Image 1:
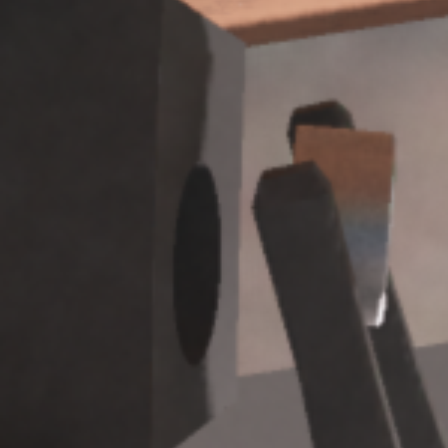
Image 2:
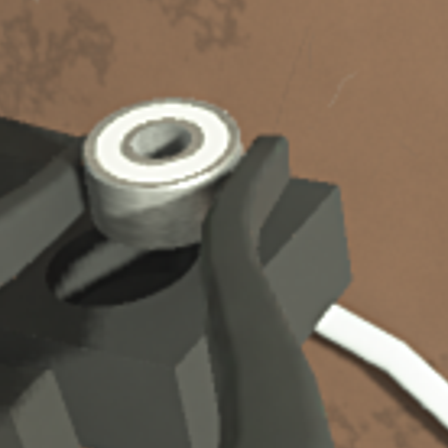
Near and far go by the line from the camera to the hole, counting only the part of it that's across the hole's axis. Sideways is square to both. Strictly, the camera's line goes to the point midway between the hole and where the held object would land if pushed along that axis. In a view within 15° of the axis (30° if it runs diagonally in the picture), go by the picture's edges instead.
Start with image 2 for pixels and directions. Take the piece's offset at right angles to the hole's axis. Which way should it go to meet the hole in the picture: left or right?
Left
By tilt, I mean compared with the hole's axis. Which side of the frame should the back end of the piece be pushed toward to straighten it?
Left
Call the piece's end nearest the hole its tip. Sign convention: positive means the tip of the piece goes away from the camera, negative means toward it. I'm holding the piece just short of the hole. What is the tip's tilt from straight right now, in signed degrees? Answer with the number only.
7
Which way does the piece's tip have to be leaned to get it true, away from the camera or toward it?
Toward
